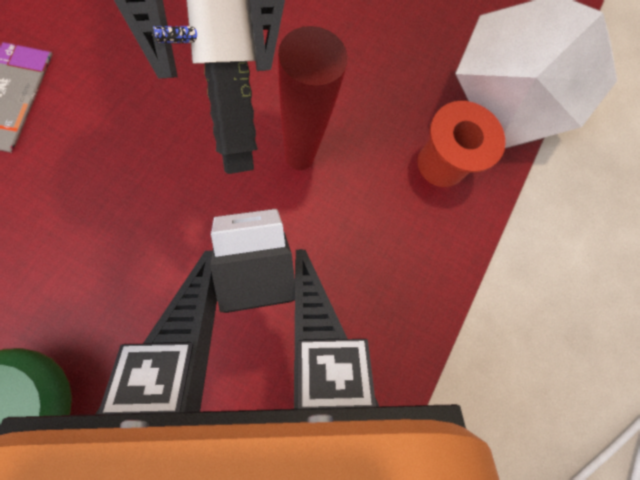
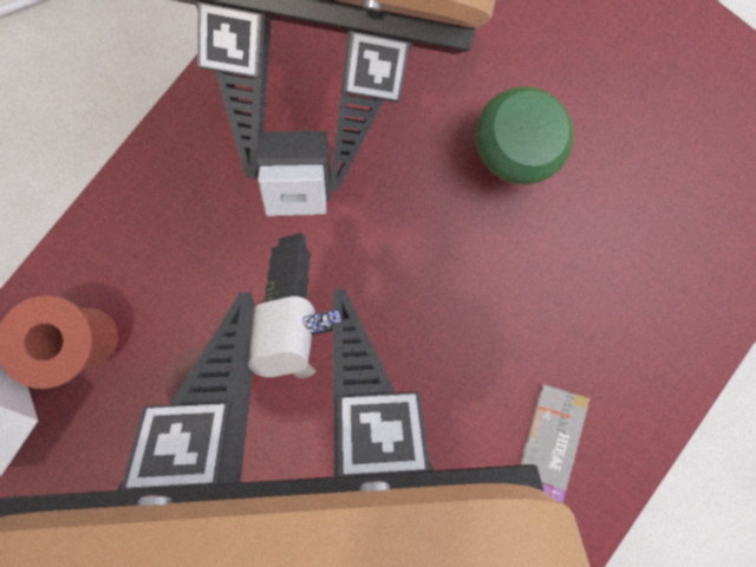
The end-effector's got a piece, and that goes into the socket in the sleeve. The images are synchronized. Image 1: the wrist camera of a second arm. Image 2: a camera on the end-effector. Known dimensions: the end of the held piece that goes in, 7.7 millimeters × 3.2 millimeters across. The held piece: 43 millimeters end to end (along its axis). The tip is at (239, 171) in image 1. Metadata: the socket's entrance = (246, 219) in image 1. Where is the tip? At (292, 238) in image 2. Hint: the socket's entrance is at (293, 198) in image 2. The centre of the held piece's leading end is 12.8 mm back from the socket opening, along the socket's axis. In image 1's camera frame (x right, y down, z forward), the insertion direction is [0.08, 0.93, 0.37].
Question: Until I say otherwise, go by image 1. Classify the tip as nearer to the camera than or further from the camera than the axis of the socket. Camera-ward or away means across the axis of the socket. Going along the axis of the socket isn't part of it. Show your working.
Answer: Image 1: tip at (239, 171), socket at (246, 219)
Image 2: tip at (292, 238), socket at (293, 198)
Let g be the gap along the axis, d the offset away from image 1's camera, and s the offset to the right in image 1
s ≈ 0.1 mm
In image 1 it looks 13.4 mm out along the axis: 0.95 g + 0.3 d = 13.4
In image 2 it looks 11.5 mm out along the axis: 0.66 g + 0.74 d + 0.15 s = 11.5
Solving: g = 12.8 mm, d = 4.1 mm
Answer: Further
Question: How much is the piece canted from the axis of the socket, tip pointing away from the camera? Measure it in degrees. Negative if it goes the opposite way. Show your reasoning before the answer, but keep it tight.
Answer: If it were straight, the piece would be seen about 80° from end-on
It's seen about 77° from end-on
Its tail end leans 80 - 77 = 3° nearer to the camera, so its tip points further from the camera
Answer: 3
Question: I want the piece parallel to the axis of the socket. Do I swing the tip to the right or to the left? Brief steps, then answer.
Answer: Tip at (239, 171)
30 mm back along its center line: (224, 49)
If it were straight, that would be at (220, 49)
The difference has a component of 3.4 px to the right
At about 4.17 px/mm, that's 3.4 / 4.17 = 0.8 mm
Its tail end leans asin(0.8 / 30) = 2° that way, so its tip points to the left
Answer: Right
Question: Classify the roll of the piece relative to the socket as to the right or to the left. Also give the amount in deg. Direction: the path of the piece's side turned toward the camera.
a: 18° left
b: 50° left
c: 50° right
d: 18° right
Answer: d
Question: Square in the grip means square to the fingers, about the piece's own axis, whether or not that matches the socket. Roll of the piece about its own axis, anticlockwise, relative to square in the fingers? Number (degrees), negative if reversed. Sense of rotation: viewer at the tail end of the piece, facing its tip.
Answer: 18
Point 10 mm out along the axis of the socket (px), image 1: (241, 184)
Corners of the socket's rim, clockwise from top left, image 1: (232, 219), (260, 216), (261, 219), (231, 223)
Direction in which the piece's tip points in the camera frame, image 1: [0.04, 0.91, 0.41]
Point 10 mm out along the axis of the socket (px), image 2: (291, 221)
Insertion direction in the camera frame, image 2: [-0.07, -0.78, 0.62]
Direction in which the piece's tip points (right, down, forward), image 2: [-0.04, -0.75, 0.66]
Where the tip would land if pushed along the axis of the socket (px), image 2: (294, 208)
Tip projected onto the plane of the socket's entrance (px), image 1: (246, 215)
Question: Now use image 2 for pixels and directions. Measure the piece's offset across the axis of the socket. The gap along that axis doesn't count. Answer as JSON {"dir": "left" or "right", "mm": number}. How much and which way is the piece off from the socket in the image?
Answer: {"dir": "right", "mm": 0.6}
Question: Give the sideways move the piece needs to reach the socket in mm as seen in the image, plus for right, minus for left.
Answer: -0.6 mm
